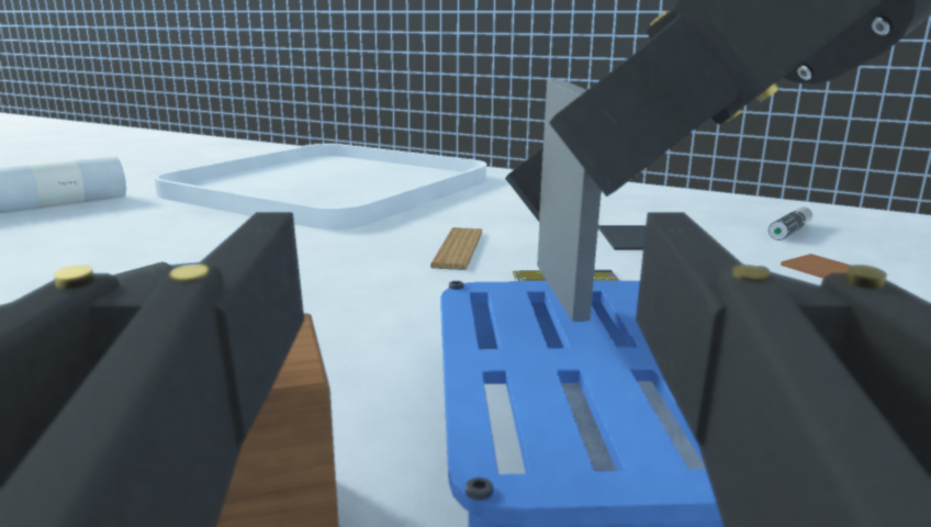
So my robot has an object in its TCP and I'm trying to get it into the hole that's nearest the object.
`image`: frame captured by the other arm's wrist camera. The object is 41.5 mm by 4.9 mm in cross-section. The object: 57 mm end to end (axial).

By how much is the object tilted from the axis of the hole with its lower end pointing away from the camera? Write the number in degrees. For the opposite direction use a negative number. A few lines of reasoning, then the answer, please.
If it were straight, the object would be seen about 69° from end-on
It's seen about 67° from end-on
Its top leans 69 - 67 = 2° nearer to the camera, so its lower end points further from the camera
Answer: 2

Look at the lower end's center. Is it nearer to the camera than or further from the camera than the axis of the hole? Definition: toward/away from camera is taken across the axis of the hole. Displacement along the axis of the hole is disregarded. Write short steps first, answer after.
Lower end at (561, 291), hole at (546, 317)
Gap along the axis ≈ 9.7 mm
Pushed straight in, it lands at (559, 322)
Its miss has a component of 4.0 px nearer to the camera
Scale that way ≈ 1.31 px/mm
Offset = 4.0 / 1.31 = 3.1 mm
Answer: Nearer

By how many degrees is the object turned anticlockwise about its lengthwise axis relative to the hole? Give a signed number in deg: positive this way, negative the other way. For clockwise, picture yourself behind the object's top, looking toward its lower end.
4

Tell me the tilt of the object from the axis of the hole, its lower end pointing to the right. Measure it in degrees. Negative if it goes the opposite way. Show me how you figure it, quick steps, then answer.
Lower end at (561, 291)
50 mm back along its center line: (573, 116)
If it were straight, that would be at (571, 116)
The difference has a component of 1.7 px to the right
At about 3.8 px/mm, that's 1.7 / 3.8 = 0.4 mm
Its top leans asin(0.4 / 50) = 0° that way
Answer: 0

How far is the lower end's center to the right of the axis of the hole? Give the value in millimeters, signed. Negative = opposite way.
3.8

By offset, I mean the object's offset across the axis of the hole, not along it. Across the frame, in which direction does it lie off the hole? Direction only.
right
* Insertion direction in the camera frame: [-0.01, 0.94, 0.33]
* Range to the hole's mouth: 21.0 cm
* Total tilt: 2 degrees
